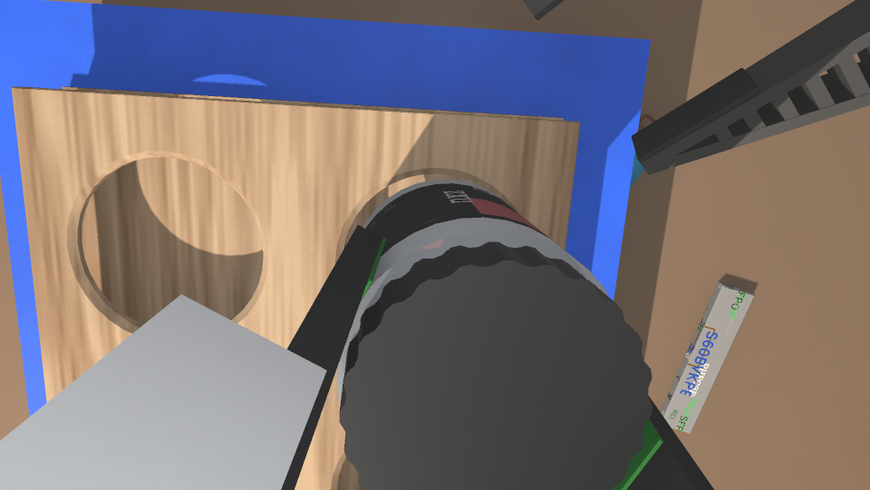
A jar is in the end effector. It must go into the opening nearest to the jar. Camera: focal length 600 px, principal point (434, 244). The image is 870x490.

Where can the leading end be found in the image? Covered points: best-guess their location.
(442, 267)

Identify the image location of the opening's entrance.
(434, 267)

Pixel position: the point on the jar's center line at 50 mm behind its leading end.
(467, 330)

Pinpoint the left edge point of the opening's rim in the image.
(342, 269)

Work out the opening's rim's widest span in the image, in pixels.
185 px

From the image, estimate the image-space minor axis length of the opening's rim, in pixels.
177 px

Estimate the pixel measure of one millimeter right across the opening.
3.3

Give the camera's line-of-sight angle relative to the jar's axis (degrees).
16.9 deg

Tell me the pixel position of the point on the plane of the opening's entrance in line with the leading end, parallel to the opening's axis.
(442, 263)

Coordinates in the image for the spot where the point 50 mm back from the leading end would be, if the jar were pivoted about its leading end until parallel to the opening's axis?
(445, 334)

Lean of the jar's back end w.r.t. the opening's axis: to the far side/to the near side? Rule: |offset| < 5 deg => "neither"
neither

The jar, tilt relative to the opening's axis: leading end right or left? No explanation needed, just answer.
Left

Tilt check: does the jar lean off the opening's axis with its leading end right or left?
Left

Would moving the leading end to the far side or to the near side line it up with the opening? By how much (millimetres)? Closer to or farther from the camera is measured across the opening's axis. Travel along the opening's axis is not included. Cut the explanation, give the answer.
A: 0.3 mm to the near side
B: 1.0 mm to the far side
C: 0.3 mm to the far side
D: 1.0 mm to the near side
B
